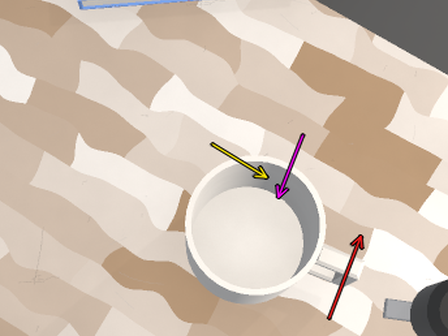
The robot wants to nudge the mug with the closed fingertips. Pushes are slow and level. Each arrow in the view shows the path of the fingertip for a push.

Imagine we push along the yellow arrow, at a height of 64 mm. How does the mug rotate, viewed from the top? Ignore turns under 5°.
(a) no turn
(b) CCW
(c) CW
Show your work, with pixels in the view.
The push goes from (212, 144) to (266, 177).
In the view, it goes mostly right.
The center of mass is at (259, 239). Projected to the push's height, it's at (261, 235).
The push's line passes above the center of mass.
Pushing right, above the center of mass, turns it clockwise.
Answer: c
